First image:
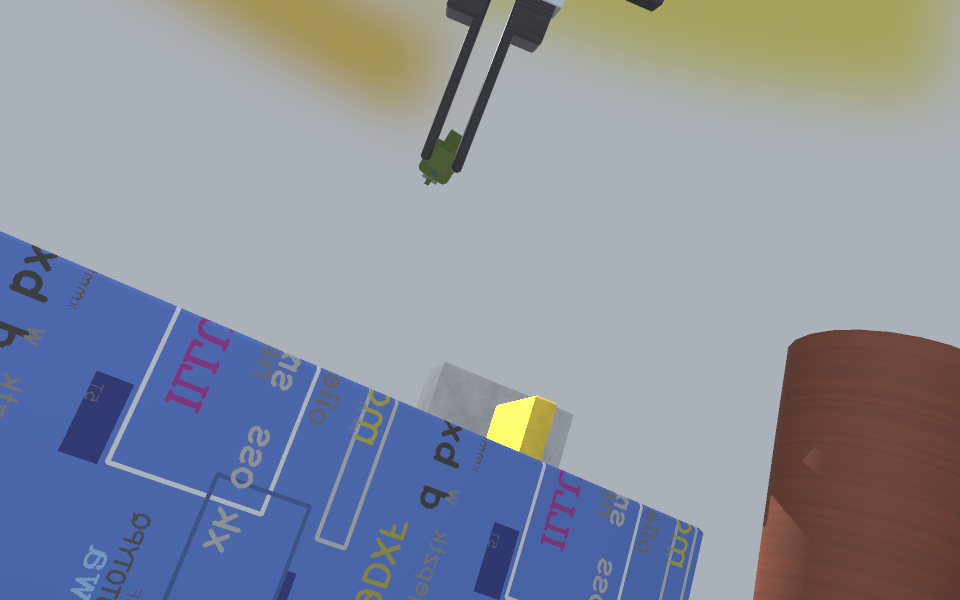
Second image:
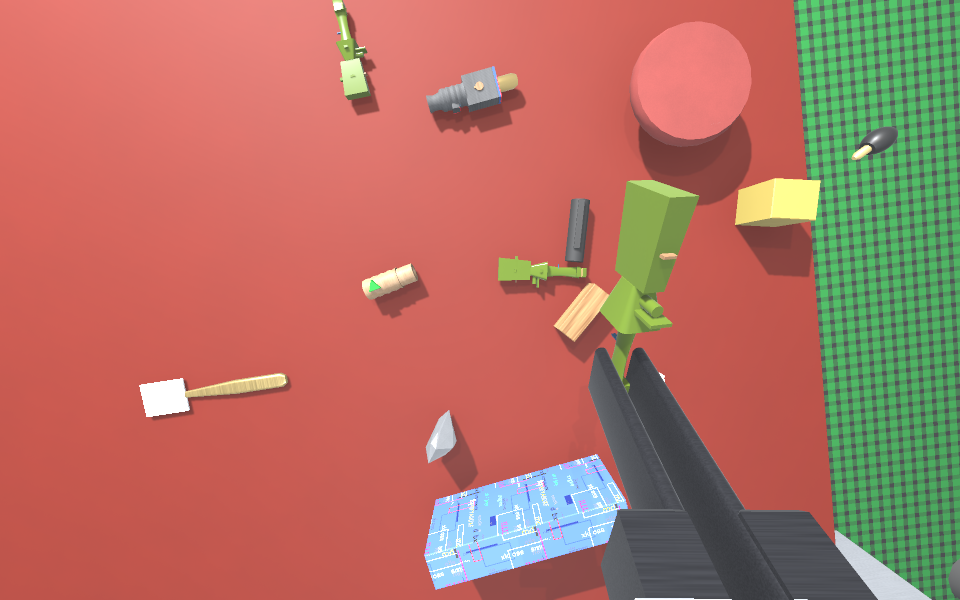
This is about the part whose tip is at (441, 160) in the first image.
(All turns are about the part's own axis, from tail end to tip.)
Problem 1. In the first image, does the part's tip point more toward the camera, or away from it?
toward

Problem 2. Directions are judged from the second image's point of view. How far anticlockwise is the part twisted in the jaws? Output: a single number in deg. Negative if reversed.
11

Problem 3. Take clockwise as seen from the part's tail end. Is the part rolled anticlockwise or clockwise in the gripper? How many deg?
11 degrees anticlockwise

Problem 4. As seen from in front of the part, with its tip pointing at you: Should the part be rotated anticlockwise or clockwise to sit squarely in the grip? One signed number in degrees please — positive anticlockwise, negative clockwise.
11
